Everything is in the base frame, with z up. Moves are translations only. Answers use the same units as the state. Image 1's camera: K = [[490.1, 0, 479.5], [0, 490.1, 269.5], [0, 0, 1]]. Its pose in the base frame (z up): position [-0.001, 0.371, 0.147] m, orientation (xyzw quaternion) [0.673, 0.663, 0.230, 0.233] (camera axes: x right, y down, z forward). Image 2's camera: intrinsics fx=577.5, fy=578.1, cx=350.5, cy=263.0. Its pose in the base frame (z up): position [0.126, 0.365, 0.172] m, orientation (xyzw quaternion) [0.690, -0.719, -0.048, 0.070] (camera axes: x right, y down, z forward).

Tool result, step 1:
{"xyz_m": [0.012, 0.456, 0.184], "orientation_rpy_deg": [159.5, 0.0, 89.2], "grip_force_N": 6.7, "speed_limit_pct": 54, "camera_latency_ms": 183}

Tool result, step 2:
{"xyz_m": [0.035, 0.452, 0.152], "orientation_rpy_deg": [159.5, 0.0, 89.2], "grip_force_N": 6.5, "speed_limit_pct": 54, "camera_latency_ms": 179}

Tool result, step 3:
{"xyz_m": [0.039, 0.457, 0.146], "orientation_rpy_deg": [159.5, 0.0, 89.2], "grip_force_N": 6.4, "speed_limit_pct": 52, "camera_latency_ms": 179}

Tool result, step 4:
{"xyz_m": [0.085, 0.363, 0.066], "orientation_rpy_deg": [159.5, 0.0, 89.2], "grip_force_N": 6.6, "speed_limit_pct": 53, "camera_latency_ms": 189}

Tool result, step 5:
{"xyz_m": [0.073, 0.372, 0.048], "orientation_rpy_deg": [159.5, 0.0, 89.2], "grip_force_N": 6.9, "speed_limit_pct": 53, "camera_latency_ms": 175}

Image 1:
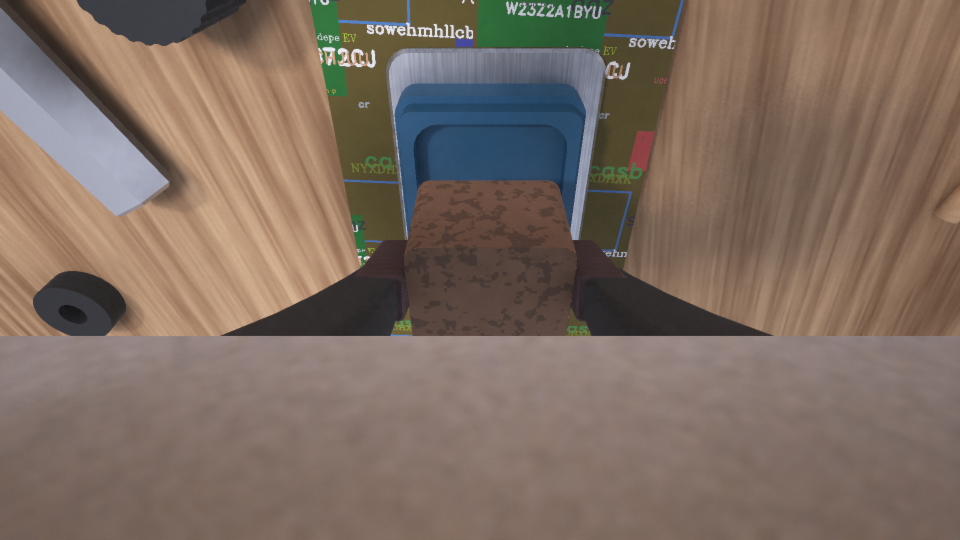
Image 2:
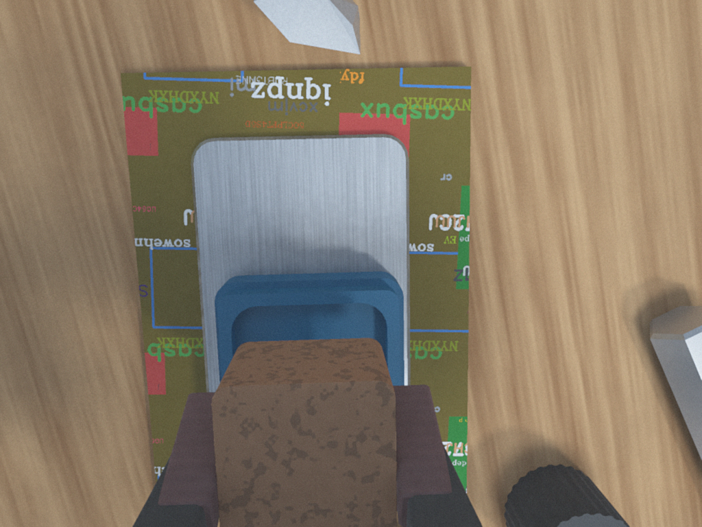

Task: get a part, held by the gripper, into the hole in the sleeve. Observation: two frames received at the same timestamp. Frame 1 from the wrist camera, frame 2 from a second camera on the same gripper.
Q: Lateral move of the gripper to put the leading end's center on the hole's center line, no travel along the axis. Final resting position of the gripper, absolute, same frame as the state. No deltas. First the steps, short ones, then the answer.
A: Now at [0.073, 0.372, 0.048]
Move by [-0.001, 0.001, 0.000]
x: 0.073 - 0.001 = 0.072
y: 0.372 + 0.001 = 0.373
z: 0.048 + 0.000 = 0.048
So: [0.072, 0.373, 0.048]
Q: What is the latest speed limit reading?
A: 53%
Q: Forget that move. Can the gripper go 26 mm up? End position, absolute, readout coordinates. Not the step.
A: [0.073, 0.372, 0.074]
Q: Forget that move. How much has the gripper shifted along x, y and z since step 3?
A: [0.034, -0.085, -0.098]
